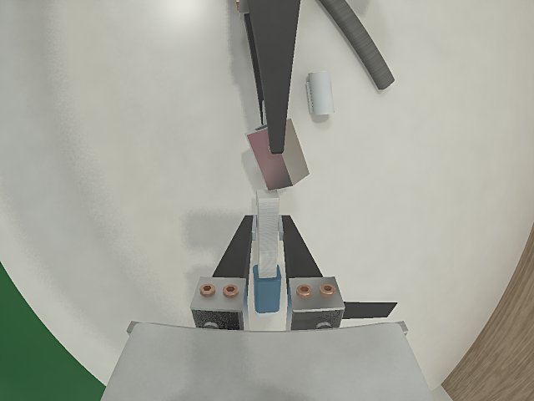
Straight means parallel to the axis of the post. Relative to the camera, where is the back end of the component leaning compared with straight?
Away from the camera
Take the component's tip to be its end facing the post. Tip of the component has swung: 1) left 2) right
2
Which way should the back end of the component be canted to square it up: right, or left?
It should be canted right.
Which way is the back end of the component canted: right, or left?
It's canted left.
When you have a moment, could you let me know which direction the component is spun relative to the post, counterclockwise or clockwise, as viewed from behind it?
Counterclockwise
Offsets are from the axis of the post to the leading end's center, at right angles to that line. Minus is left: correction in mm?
-10.9 mm
